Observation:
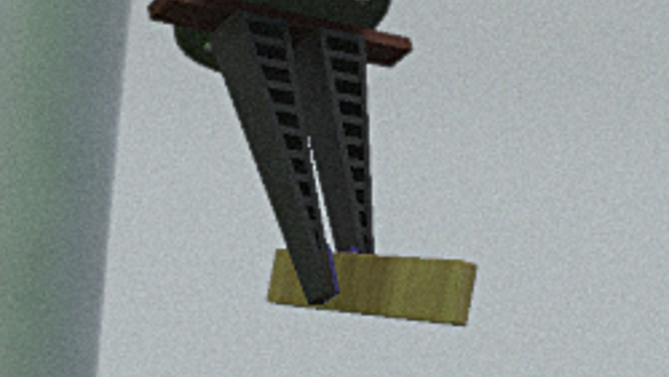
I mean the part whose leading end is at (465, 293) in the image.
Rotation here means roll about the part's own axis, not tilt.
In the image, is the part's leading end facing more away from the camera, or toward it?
Toward
